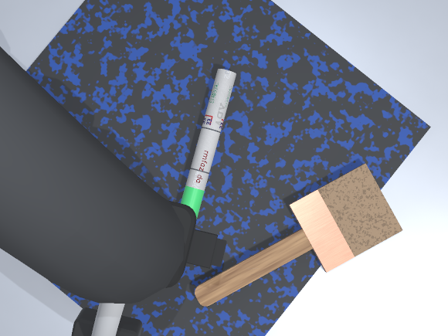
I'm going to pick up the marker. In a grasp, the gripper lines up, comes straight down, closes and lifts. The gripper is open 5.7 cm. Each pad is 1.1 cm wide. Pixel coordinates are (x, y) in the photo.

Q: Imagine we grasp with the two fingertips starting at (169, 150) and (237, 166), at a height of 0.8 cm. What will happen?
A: It's held firmly, and lifts cleanly.
